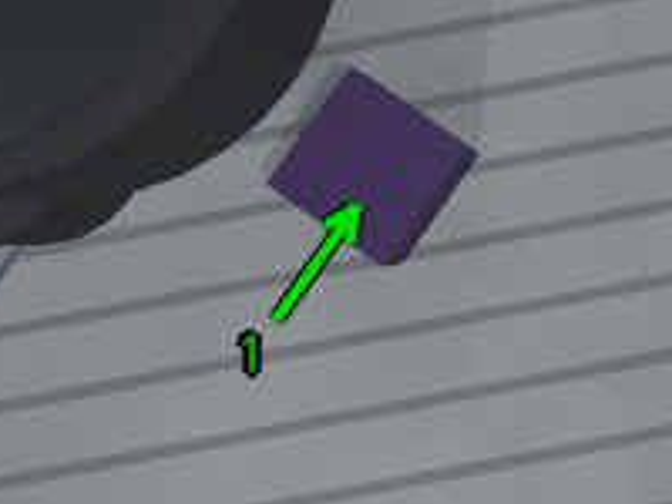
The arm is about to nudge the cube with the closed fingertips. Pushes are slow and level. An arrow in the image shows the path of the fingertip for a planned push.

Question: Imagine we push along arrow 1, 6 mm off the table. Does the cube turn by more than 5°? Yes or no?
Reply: No
